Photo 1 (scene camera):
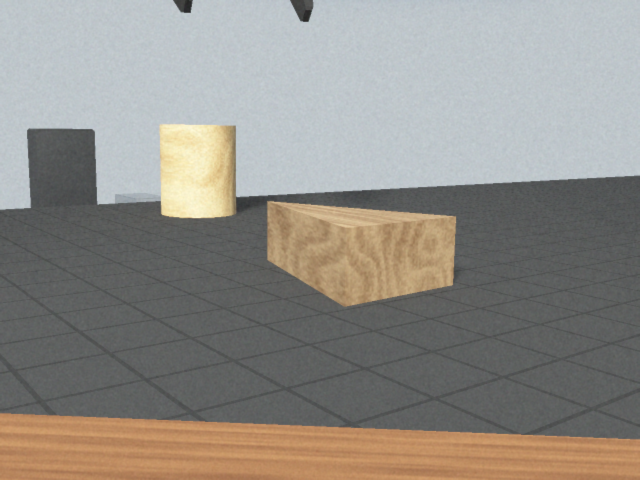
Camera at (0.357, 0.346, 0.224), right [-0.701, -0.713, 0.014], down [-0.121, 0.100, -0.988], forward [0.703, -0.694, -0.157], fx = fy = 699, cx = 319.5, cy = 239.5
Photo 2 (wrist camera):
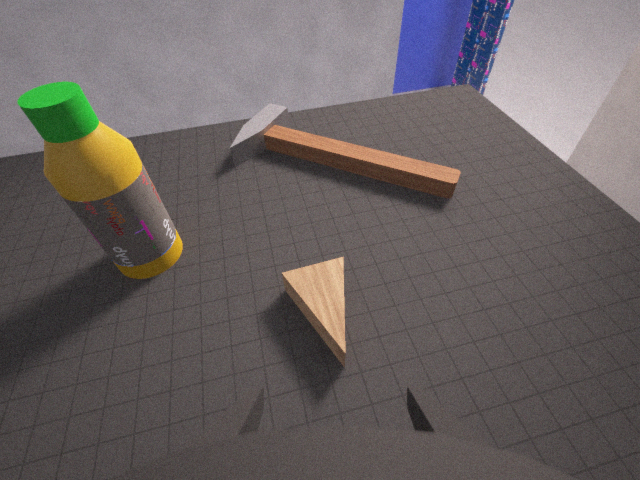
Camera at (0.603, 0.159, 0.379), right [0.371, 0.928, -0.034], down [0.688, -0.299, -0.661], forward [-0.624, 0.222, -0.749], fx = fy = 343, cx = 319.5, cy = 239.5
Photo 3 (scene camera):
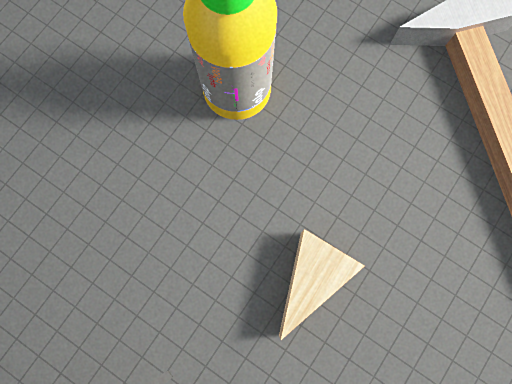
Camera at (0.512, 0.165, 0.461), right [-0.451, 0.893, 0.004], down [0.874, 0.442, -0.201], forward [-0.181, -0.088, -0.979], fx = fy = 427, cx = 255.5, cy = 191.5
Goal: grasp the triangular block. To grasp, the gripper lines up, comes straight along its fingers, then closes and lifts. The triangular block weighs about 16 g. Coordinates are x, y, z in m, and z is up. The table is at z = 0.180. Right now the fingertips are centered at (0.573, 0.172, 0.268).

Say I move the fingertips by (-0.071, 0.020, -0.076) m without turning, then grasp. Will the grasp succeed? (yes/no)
yes

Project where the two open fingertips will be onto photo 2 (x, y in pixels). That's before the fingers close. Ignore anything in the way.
(283, 310) and (355, 309)
